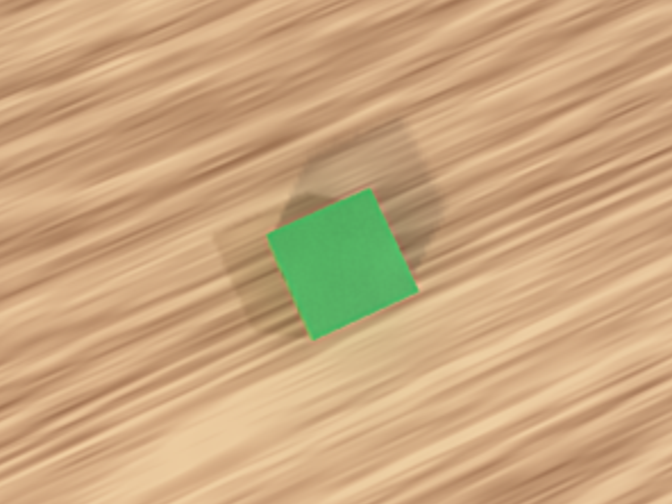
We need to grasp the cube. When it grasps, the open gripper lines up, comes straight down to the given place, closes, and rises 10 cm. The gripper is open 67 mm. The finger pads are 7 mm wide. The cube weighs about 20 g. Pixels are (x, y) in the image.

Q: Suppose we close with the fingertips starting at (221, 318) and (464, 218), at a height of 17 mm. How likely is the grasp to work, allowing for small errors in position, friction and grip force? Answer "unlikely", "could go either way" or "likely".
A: likely
